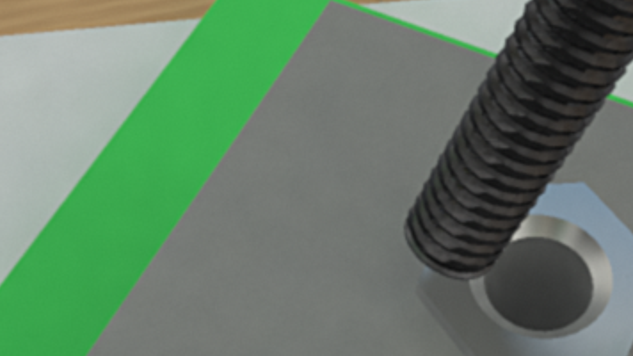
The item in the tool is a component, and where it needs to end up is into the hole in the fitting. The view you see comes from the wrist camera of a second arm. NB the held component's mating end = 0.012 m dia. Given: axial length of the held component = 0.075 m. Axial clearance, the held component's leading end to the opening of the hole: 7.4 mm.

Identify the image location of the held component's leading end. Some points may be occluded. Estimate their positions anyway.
(448, 242)

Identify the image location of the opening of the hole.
(540, 274)

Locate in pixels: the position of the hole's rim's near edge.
(534, 322)

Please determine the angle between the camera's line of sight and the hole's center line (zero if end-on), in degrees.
31°

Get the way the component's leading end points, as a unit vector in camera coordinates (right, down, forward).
[-0.33, 0.65, 0.68]

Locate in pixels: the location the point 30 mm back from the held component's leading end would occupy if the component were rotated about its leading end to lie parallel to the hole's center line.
(462, 77)

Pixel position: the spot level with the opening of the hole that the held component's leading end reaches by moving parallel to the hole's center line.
(446, 274)

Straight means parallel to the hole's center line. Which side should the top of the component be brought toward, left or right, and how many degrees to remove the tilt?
Left, 19°

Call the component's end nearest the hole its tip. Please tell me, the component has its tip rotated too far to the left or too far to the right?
Too far to the left.

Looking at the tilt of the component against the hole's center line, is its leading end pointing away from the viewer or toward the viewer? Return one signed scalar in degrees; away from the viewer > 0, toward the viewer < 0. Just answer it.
-14

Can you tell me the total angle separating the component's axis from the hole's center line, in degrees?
23°
